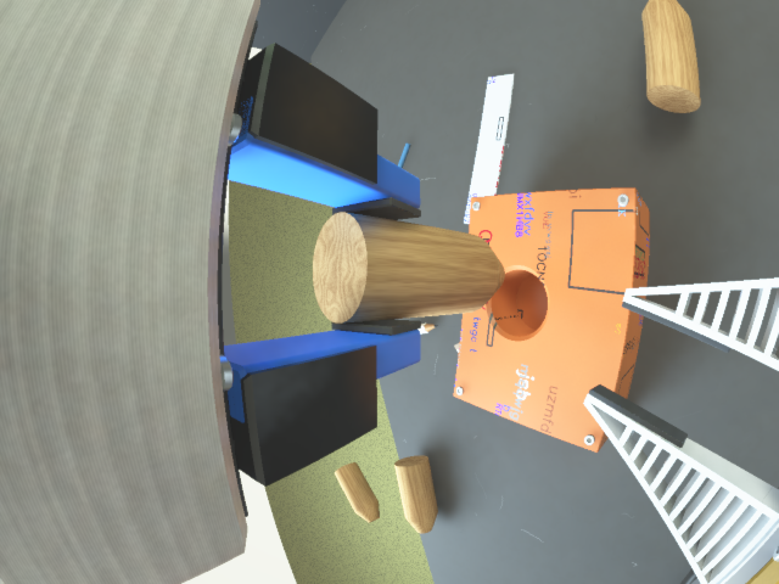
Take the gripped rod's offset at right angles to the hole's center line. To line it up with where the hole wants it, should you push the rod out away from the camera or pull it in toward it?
Push out

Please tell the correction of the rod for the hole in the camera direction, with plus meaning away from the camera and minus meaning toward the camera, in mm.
+2 mm

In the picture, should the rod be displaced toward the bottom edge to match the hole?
Yes

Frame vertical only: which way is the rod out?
Toward the top

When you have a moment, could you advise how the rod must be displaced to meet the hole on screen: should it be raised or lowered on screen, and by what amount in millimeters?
Lowered, 13 mm
